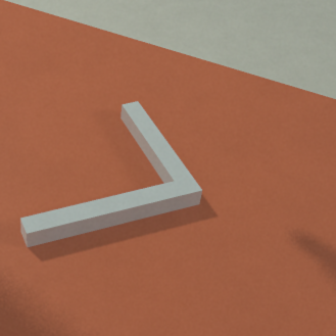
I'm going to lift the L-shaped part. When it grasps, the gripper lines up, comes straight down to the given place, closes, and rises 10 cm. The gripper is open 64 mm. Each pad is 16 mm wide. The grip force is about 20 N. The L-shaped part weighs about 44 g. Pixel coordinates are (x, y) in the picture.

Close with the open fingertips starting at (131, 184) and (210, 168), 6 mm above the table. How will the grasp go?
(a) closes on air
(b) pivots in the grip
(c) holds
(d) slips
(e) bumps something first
c
